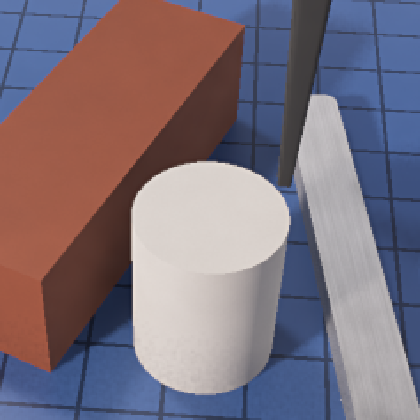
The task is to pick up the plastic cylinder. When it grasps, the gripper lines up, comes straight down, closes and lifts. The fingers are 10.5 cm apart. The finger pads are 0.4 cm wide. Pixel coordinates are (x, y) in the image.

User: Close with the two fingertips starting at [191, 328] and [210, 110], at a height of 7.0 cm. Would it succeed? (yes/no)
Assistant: no
